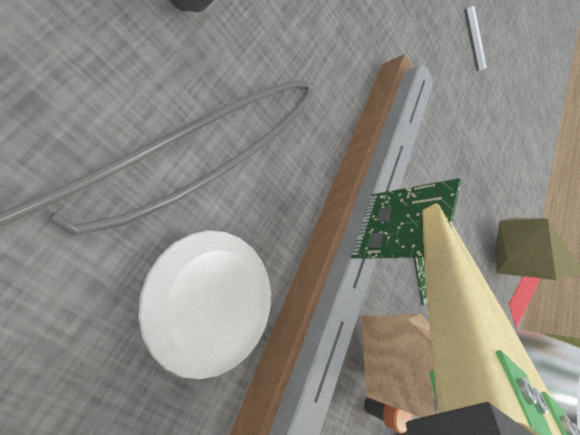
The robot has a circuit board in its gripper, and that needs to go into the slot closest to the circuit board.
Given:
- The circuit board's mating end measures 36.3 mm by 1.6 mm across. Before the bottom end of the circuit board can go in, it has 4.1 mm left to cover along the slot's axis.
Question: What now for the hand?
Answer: Tilt the circuit board's rear end 2° down in the image, pivoting on its leading end. Move the circuit board 14.9 mm down in the image and 6.7 mm away from the camera. Then slide it straight in.
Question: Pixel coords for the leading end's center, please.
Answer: [362, 225]
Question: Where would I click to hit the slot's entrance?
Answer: [365, 255]
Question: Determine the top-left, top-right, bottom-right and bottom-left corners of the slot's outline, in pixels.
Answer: [374, 223], [376, 225], [355, 289], [352, 287]
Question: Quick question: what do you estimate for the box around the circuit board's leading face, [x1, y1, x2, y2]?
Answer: [350, 194, 373, 258]
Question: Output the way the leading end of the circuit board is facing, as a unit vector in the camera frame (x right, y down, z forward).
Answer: [-0.63, 0.10, 0.77]
